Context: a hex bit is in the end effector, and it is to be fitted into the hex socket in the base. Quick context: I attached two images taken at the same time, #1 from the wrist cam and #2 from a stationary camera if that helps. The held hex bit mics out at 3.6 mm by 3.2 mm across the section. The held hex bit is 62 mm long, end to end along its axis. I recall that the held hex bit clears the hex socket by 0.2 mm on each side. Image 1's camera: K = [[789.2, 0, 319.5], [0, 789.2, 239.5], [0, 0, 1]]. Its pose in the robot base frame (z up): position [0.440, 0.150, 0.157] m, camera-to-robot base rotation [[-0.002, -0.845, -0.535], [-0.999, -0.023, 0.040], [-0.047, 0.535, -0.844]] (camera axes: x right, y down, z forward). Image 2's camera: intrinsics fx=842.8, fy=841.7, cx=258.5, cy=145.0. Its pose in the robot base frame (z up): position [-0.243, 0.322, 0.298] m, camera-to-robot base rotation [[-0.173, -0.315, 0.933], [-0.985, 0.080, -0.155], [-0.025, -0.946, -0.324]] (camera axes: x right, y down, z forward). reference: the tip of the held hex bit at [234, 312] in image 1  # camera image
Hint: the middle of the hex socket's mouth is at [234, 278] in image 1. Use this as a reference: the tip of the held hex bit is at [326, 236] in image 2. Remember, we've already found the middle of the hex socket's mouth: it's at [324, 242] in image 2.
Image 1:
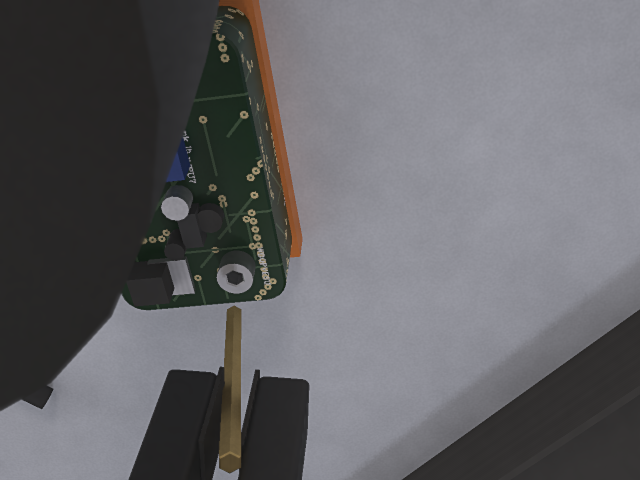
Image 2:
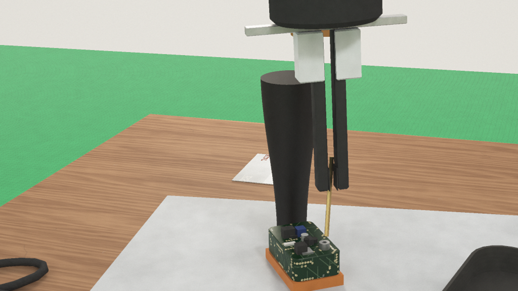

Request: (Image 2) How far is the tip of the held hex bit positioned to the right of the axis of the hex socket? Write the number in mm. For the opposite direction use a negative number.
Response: 1.6
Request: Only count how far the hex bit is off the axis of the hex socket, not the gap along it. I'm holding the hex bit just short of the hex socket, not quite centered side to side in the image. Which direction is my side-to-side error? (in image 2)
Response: Rightward.
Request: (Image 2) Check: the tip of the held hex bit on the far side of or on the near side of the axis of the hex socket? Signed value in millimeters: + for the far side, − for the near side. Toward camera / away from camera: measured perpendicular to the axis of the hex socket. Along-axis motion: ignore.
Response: -4.1
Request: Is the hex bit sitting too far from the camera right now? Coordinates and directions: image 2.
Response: No
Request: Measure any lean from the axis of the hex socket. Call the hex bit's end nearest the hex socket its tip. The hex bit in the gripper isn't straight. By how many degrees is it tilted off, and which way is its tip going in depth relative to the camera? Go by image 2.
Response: 18°, tip toward the camera
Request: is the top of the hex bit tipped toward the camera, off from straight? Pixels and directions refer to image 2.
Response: no
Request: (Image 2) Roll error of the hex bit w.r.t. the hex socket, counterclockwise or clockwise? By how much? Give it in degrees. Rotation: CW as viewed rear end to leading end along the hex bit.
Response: 10 degrees clockwise
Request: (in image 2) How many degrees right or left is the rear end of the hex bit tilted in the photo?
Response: 4° right.
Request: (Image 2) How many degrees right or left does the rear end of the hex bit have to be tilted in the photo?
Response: 4° left.
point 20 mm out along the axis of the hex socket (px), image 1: [221, 335]
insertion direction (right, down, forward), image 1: [0.05, -0.53, 0.84]
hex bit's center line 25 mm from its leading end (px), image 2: [328, 204]
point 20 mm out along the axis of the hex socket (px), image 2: [324, 218]
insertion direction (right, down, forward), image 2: [0.03, 0.95, 0.32]
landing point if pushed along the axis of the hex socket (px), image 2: [326, 244]
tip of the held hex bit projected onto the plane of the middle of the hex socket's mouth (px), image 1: [238, 294]
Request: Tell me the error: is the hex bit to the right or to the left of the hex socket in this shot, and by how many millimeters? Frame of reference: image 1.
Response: To the right, 1.6 millimeters
